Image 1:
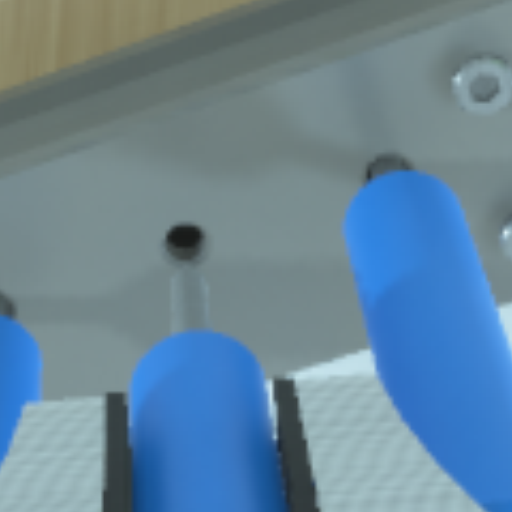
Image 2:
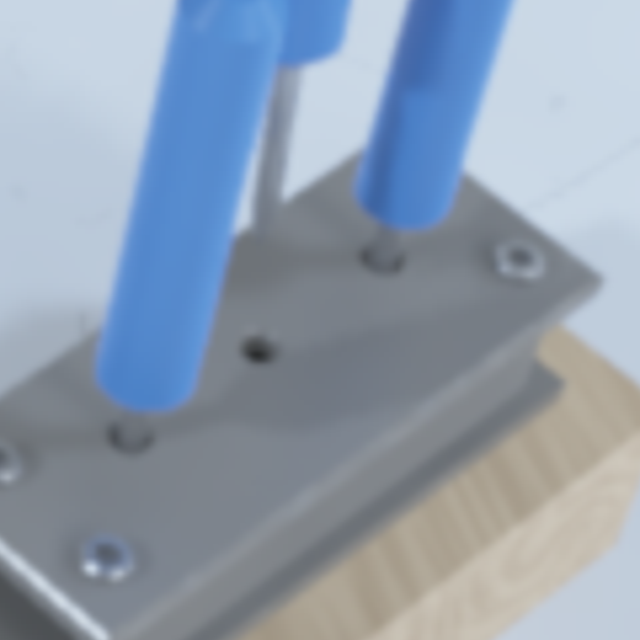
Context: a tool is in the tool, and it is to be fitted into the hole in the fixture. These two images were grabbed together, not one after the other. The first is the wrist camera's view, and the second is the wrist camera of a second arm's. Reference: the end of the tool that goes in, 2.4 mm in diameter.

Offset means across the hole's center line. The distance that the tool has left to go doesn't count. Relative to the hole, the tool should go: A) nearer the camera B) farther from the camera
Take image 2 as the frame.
A

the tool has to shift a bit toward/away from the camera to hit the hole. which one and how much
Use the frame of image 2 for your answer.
toward, 2.2 mm

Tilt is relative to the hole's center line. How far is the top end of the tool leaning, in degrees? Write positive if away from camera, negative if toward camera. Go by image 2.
+5°

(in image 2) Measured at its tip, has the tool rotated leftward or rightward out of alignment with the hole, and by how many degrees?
Rightward, 4°

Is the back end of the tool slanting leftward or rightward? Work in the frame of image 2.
It slants leftward.

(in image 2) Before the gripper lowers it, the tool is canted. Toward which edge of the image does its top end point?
Left

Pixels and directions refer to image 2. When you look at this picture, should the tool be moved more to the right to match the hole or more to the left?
right

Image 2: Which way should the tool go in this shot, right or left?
It should go right.

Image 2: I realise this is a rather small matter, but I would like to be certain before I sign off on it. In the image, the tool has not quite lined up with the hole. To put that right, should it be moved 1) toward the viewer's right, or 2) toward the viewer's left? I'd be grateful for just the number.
1
